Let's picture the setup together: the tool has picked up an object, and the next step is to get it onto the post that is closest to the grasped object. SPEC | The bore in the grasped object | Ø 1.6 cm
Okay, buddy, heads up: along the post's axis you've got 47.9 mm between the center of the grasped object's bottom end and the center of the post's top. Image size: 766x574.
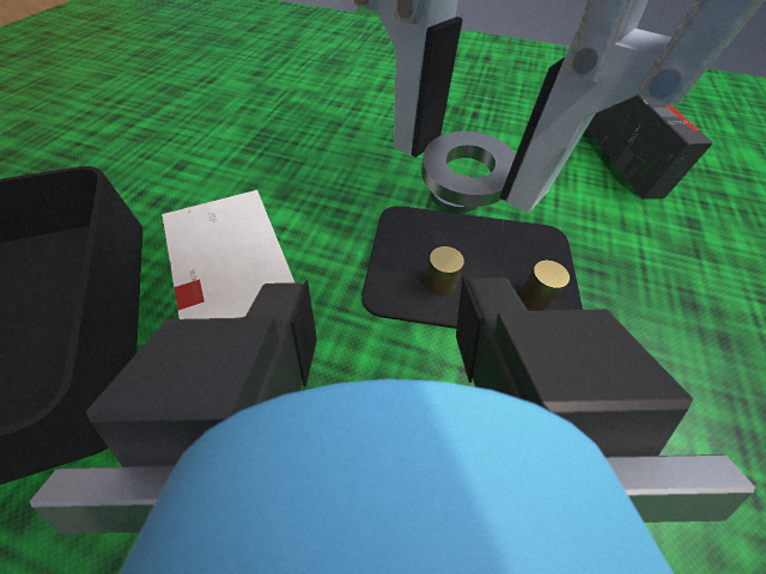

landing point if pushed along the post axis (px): (442, 263)
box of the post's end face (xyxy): [430, 246, 463, 272]
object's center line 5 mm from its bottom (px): (470, 161)
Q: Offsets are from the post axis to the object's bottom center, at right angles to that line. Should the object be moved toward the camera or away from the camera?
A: away from the camera
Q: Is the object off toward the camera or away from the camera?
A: toward the camera
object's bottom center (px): (467, 173)
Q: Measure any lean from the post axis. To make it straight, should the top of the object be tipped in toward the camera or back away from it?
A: It should be tipped 4.6 degrees back away from the camera.
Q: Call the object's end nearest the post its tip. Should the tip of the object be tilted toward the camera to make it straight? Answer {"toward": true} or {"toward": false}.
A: {"toward": true}
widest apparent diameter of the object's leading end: 93 px
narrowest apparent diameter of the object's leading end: 62 px
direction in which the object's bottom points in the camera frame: [0.00, 0.52, 0.85]
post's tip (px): (446, 259)
